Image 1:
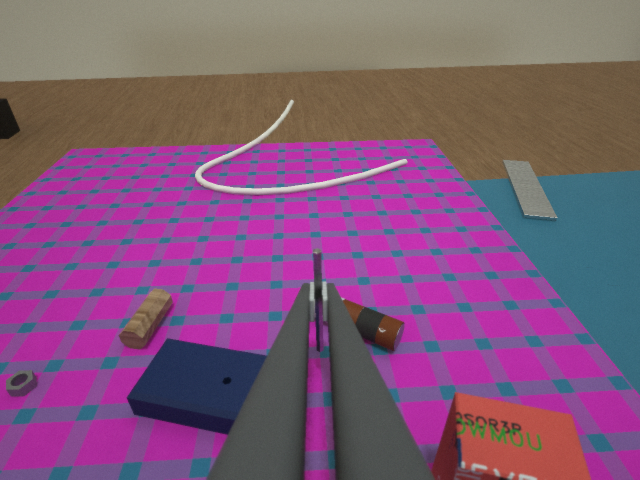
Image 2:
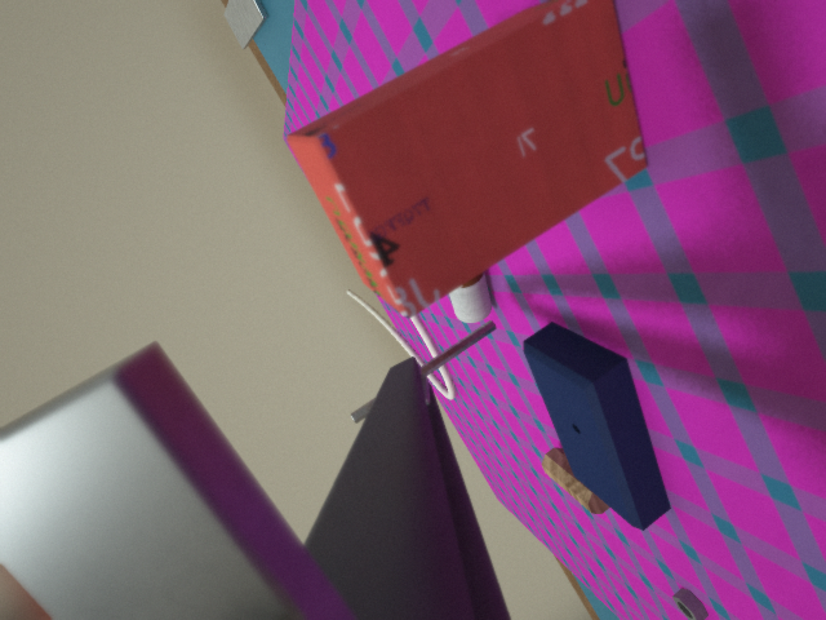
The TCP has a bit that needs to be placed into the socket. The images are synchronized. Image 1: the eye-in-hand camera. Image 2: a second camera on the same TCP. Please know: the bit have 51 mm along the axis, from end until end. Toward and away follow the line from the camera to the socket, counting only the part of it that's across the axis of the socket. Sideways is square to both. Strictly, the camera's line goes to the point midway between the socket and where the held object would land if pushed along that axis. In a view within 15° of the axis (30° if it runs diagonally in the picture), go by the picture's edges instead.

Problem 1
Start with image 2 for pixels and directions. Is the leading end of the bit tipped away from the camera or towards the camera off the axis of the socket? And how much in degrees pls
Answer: towards, 2 deg
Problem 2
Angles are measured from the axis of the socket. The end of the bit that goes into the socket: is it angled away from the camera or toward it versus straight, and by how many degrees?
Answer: Toward the camera, 2°
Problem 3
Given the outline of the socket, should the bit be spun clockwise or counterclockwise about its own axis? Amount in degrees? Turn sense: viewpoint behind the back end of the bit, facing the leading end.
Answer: Hard to tell from this view: somewhere between 41 deg clockwise and 6 deg clockwise. A closer look or another angle would help.
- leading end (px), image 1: (320, 349)
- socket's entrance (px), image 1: (227, 380)
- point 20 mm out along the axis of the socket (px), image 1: (219, 346)
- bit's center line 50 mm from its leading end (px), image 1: (317, 251)
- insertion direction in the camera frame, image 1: [0.01, 0.82, 0.57]
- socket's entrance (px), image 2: (576, 428)
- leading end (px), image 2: (493, 324)
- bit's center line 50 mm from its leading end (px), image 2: (354, 418)
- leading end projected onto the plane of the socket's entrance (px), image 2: (502, 318)
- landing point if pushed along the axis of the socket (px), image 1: (320, 354)
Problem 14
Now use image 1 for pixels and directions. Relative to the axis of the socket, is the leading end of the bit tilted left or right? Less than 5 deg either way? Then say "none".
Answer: none
